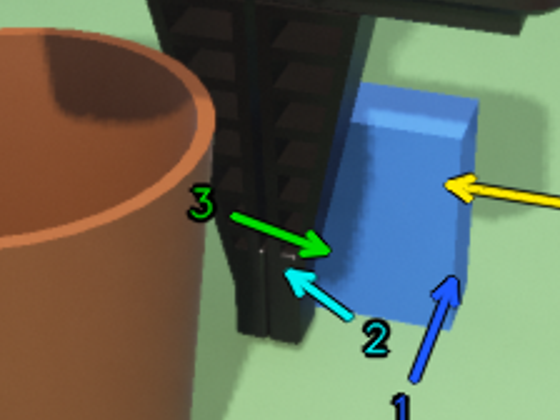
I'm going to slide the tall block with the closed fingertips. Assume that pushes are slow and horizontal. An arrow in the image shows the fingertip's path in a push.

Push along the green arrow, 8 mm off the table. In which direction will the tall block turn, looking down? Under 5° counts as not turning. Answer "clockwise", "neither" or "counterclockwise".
neither
